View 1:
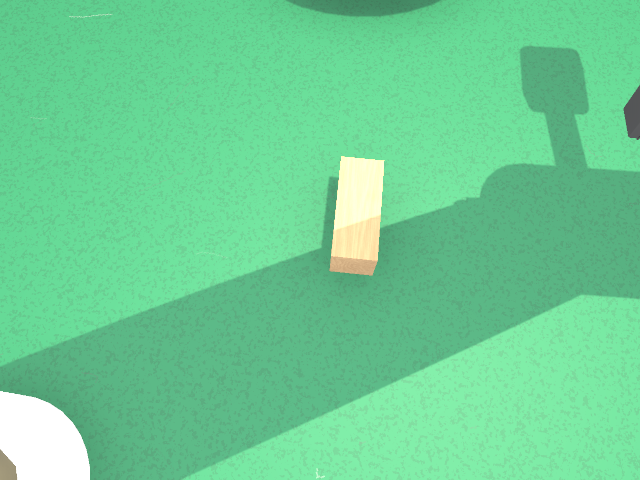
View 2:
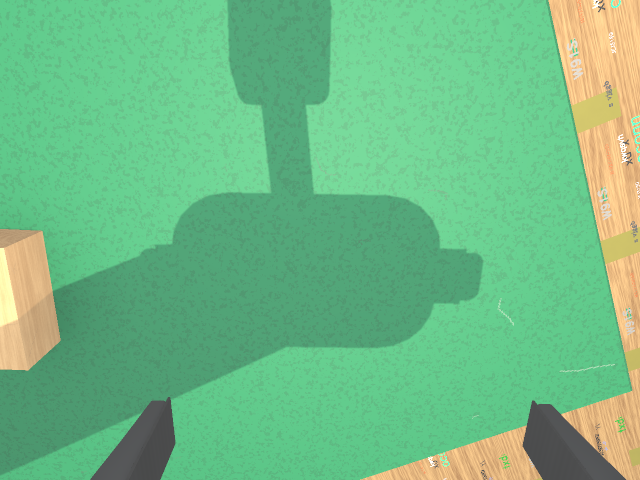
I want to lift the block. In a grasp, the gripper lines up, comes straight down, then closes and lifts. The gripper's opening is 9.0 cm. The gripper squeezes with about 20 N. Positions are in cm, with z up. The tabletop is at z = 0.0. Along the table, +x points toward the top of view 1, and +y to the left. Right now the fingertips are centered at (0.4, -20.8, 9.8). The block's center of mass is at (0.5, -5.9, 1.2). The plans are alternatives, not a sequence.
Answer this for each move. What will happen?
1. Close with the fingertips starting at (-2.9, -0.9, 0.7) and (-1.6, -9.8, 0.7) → It's held firmly, and lifts cleanly.
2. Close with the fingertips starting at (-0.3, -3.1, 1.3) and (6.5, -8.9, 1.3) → It slips out as the fingers close.
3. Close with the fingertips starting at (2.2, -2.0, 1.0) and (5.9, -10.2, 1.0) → A finger catches its edge, and pushes it aside.
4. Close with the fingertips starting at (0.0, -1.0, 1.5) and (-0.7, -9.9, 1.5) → It's held firmly, and lifts cleanly.
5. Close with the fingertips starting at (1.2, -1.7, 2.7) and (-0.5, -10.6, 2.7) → The fingers miss it, and close on air.
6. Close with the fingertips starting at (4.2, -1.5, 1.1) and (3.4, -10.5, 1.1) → It's held firmly, and lifts cleanly.
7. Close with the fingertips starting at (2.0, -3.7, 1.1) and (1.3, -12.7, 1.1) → It's held firmly, and lifts cleanly.
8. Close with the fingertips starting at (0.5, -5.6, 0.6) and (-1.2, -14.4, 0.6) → A finger hits the block on the way in.
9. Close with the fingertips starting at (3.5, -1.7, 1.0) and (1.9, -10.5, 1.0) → It's held firmly, and lifts cleanly.
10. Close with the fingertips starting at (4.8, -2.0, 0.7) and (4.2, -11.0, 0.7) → The fingers miss it, and close on air.
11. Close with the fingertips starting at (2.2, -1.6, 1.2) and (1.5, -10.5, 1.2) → It's held firmly, and lifts cleanly.
